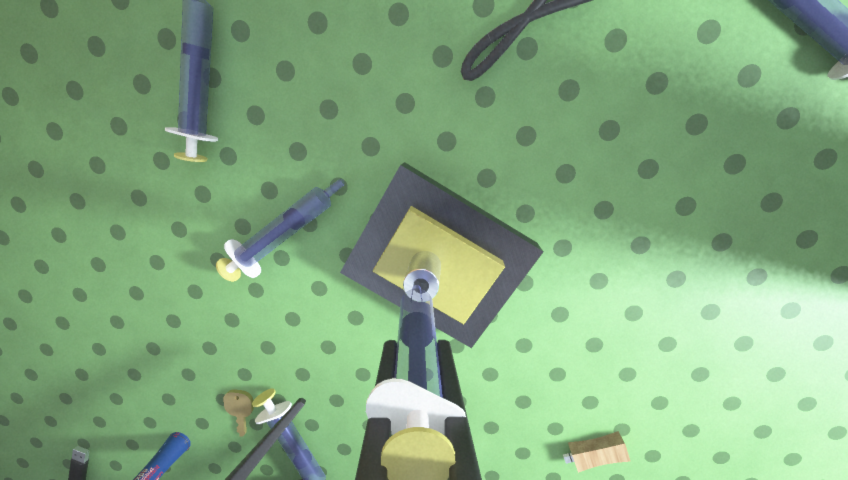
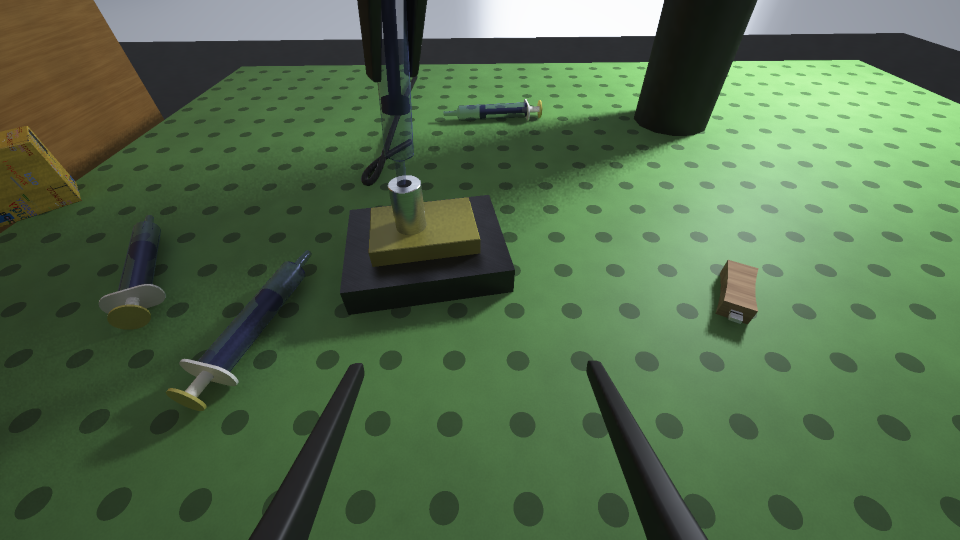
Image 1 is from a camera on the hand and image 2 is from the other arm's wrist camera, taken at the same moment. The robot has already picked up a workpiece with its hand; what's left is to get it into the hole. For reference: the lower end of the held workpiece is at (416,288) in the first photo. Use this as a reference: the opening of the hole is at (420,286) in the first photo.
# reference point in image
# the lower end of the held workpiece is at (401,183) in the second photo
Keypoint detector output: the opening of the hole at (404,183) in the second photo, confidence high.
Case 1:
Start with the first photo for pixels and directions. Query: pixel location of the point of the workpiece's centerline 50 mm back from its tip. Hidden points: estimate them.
(416,338)
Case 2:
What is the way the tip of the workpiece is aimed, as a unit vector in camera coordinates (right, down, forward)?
[-0.01, -0.28, 0.96]
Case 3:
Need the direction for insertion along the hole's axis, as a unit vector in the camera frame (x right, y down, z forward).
[0.09, -0.29, 0.95]
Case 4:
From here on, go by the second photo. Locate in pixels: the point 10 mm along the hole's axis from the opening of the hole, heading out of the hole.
(401,168)
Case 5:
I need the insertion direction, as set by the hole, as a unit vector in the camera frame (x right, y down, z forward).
[0.01, 0.72, 0.69]
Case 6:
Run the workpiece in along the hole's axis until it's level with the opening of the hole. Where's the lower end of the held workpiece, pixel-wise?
(401,185)
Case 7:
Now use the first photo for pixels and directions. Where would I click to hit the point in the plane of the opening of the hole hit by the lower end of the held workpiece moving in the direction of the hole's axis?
(416,287)
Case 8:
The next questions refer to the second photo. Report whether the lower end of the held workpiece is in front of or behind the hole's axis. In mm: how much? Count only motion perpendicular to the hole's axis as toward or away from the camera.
in front, 1.9 mm
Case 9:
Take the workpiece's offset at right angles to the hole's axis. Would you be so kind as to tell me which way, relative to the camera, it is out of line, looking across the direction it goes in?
Toward the camera
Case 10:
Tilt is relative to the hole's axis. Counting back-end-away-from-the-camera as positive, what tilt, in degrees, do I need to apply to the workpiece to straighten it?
-3 degrees
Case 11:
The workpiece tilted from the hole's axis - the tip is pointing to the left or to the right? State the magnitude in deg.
left, 5°
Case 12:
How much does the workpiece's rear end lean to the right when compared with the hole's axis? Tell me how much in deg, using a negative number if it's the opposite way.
+5
